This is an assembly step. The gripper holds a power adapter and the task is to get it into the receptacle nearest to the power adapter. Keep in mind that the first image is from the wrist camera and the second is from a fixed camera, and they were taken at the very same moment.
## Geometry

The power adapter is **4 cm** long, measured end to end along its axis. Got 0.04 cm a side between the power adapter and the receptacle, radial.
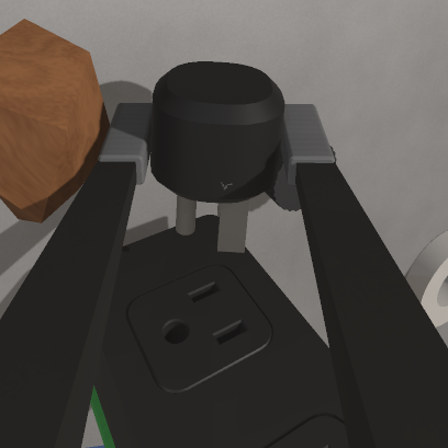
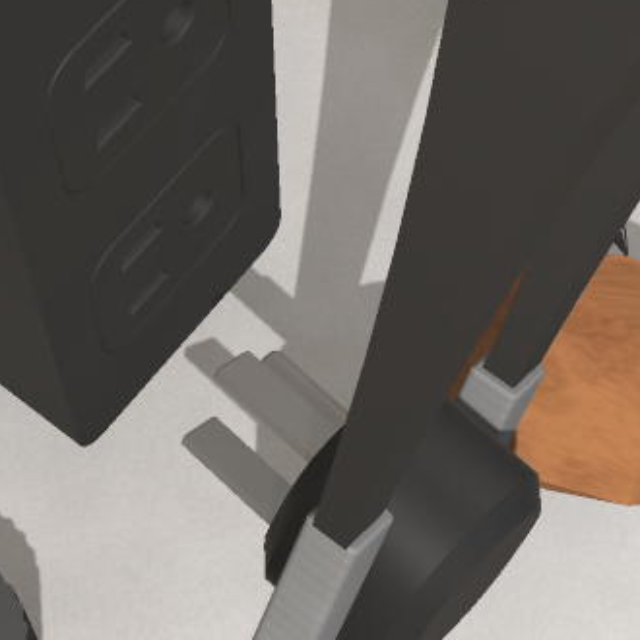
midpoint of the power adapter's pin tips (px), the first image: [209, 231]
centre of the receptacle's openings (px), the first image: [198, 320]
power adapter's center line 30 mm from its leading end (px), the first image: [216, 120]
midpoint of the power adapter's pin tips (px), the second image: [237, 379]
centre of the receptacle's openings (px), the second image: [171, 240]
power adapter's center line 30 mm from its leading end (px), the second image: [411, 536]
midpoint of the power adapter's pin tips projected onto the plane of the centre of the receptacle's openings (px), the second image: [138, 308]
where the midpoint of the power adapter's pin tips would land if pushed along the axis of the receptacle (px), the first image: [209, 283]
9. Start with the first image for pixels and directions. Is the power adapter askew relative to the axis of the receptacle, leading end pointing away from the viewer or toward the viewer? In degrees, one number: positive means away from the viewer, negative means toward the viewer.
-5
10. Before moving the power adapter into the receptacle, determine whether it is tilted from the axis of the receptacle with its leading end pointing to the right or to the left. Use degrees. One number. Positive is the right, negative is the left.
-4
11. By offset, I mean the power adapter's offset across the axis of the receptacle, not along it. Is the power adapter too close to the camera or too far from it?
Too far
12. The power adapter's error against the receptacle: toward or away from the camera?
Away
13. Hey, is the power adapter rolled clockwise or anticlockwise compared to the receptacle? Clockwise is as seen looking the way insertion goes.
clockwise
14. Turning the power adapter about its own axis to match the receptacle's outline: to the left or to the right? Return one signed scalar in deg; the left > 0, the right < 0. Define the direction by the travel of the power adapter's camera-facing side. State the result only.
-30
